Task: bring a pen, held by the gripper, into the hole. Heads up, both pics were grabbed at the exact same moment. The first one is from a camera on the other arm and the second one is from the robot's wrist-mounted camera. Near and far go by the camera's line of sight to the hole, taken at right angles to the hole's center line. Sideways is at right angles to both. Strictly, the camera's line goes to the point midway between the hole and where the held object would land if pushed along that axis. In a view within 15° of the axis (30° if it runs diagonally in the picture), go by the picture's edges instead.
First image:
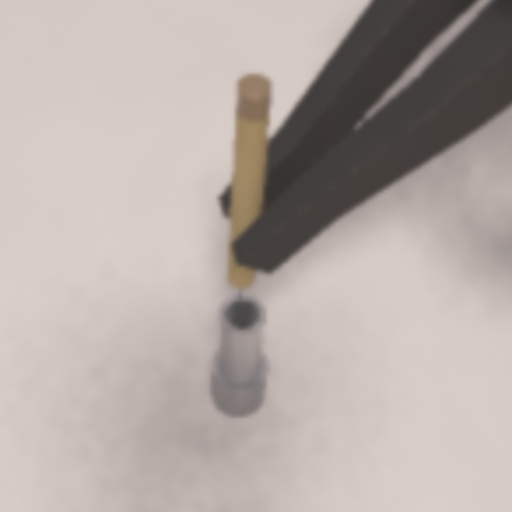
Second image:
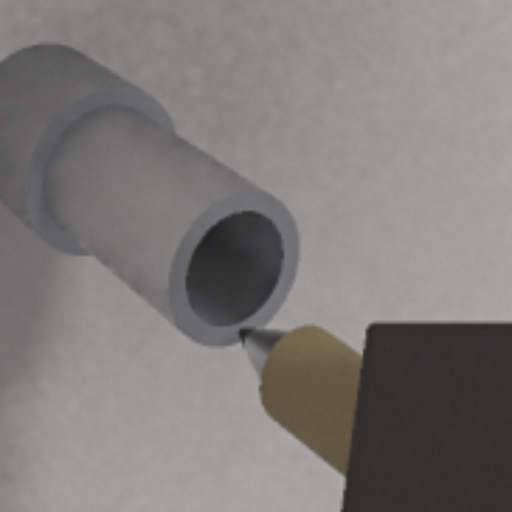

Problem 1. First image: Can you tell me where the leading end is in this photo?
[239, 296]
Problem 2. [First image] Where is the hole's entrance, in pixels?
[242, 313]
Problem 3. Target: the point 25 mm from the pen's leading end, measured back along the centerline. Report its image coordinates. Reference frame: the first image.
[242, 251]
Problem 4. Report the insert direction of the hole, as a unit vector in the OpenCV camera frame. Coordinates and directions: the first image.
[0.01, 0.53, 0.85]
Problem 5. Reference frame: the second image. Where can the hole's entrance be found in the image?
[235, 268]
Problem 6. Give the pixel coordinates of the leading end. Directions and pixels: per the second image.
[241, 331]
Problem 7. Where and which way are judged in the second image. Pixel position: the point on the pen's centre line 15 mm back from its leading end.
[323, 391]
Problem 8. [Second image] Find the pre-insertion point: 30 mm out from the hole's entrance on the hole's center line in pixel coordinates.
[412, 399]
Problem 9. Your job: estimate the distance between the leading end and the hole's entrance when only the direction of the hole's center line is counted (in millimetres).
1.5
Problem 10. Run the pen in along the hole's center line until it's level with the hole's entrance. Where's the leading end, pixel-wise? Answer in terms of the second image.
[234, 325]
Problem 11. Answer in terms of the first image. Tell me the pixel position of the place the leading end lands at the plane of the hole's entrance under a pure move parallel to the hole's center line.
[239, 298]
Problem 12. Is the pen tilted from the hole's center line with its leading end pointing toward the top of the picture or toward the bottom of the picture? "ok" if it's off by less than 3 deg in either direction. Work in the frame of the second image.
ok
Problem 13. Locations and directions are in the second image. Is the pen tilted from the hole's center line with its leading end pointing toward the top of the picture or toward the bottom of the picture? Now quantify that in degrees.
1 deg down
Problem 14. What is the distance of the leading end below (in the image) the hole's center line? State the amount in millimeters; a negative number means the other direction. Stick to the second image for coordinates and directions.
4.0
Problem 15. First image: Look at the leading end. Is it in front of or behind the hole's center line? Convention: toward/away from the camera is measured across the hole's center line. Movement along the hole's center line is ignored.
behind
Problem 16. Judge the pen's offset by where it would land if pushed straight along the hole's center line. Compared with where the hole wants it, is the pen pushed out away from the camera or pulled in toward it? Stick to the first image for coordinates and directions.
Pushed out
